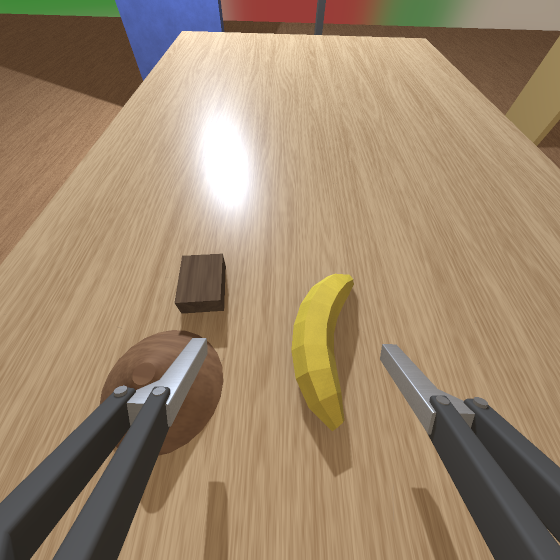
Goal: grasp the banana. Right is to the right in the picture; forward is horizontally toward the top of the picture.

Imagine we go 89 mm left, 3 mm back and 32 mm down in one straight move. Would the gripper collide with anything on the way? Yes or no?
Yes
